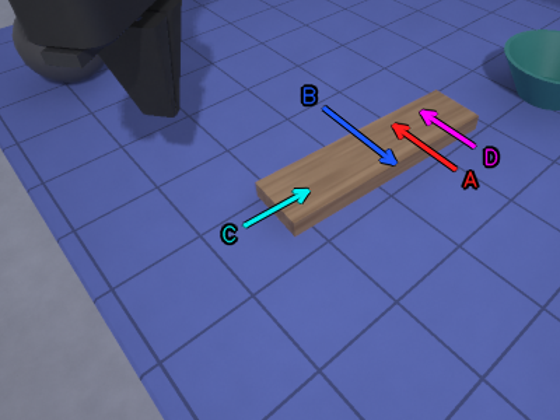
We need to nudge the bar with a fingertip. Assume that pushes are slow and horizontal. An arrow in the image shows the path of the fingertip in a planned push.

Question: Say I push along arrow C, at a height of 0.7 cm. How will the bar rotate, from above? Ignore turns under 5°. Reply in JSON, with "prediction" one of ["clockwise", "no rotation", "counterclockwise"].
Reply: {"prediction": "no rotation"}
